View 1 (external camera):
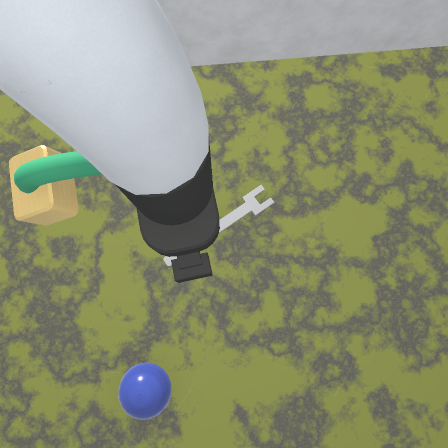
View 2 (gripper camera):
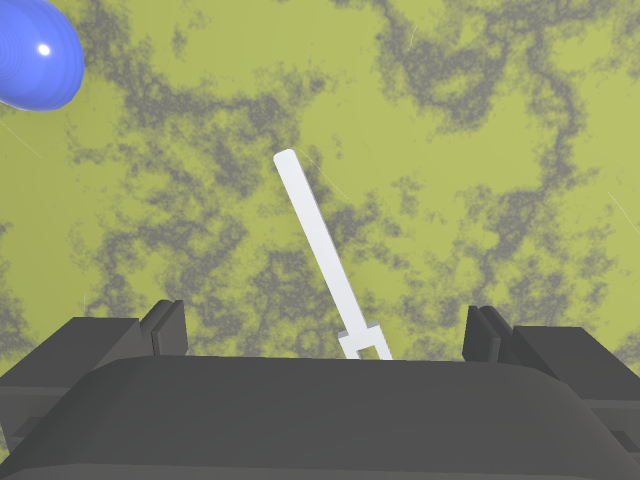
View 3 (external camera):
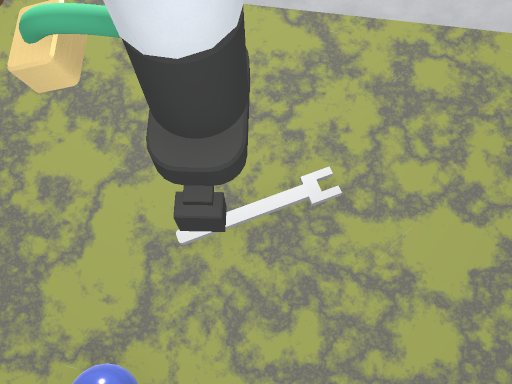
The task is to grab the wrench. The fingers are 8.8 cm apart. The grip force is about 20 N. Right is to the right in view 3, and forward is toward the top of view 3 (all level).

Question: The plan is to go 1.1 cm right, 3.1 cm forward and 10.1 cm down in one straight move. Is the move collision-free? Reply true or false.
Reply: true
